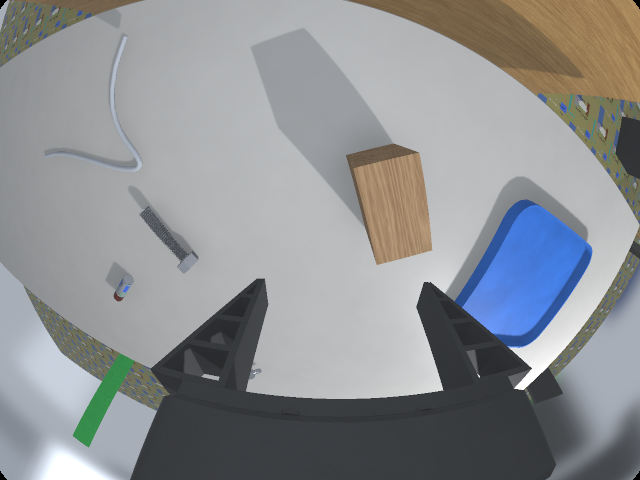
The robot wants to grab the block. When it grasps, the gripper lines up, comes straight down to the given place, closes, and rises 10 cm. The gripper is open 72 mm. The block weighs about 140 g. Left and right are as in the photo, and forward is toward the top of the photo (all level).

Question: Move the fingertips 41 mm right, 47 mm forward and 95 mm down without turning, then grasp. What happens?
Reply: It's held firmly, and lifts cleanly.

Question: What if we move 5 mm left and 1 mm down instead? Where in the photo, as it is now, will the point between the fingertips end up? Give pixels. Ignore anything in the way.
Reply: (333, 293)

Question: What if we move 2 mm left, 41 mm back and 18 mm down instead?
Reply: (336, 327)
